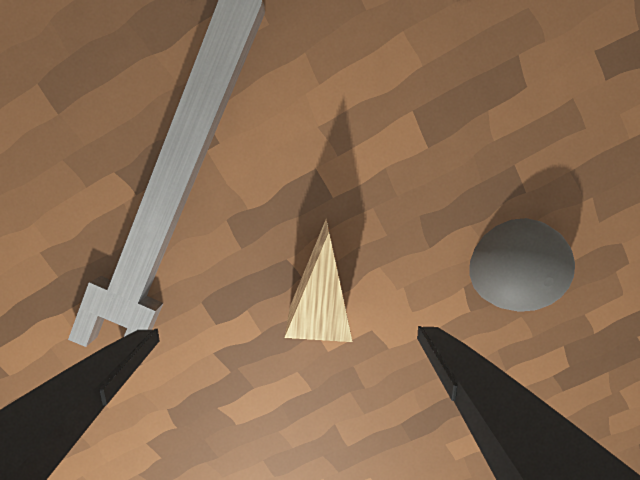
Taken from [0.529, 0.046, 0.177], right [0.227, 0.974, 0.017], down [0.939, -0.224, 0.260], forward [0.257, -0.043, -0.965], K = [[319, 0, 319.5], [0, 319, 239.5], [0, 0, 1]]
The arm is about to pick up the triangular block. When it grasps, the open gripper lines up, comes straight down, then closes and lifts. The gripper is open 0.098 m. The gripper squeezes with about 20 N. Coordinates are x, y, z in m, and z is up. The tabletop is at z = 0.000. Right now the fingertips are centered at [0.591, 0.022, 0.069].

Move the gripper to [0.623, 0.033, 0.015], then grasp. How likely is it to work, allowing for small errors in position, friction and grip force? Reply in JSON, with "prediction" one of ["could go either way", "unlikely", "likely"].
{"prediction": "unlikely"}
